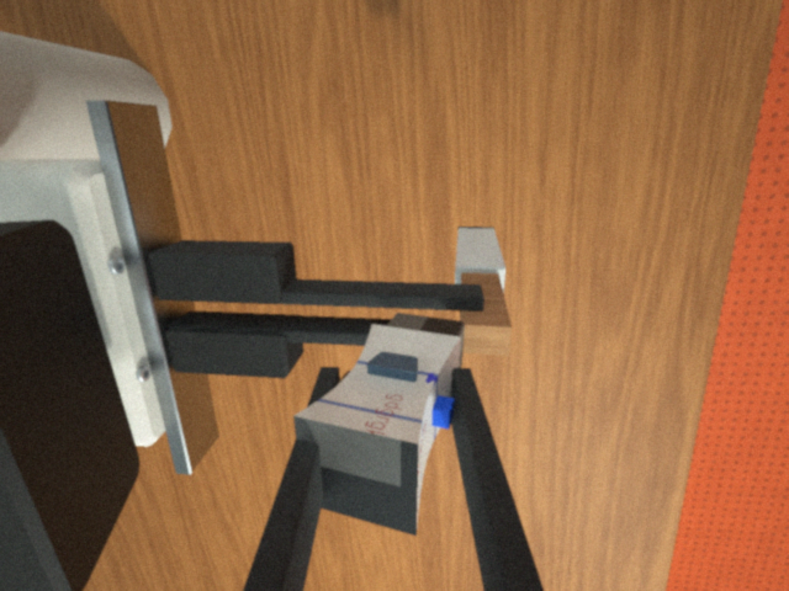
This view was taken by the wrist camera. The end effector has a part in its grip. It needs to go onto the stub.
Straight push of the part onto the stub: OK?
Not yet. Swing the part's rear end 9.3° to the right, pivoting on its leading end. Shift the part 14.2 mm to the right. Then push it straight on.
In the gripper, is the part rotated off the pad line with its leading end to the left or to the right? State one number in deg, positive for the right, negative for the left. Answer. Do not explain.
+17.8
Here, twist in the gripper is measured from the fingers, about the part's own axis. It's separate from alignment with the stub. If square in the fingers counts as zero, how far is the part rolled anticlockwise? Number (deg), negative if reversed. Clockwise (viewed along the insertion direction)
+0.5
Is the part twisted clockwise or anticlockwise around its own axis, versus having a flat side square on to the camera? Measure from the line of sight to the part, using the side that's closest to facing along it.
Anticlockwise
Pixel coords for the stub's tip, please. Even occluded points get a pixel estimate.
(484, 340)
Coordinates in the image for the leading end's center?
(428, 339)
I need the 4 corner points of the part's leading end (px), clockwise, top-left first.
(395, 311), (465, 321), (462, 366), (395, 355)
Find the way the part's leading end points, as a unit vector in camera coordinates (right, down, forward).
[0.31, -0.36, 0.88]
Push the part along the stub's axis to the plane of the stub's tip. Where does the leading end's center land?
(429, 336)
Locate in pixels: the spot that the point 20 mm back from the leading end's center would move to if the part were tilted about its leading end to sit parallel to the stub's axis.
(421, 380)
